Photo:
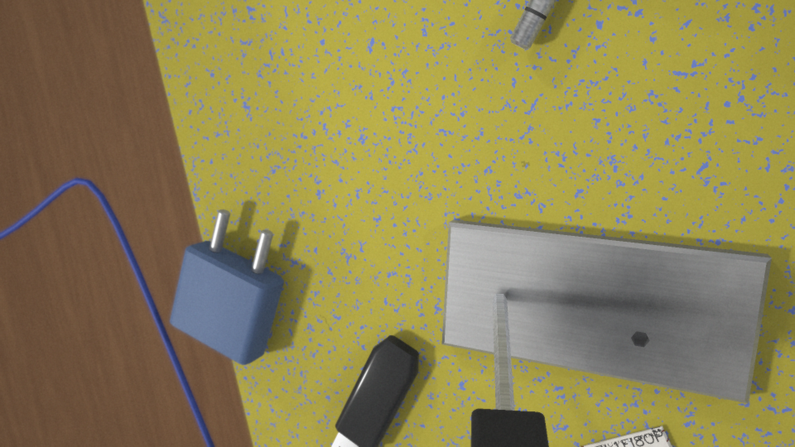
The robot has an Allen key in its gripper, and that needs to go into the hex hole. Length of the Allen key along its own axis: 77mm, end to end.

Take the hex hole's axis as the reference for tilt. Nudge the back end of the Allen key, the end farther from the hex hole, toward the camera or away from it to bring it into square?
Toward the camera
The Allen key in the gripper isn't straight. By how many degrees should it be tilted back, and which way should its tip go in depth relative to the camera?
14°, tip away from the camera
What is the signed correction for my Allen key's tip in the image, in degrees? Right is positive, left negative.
18°
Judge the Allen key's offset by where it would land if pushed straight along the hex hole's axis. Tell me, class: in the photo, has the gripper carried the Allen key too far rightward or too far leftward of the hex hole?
It has carried it too far leftward.
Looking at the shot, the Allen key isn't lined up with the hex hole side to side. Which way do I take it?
Right
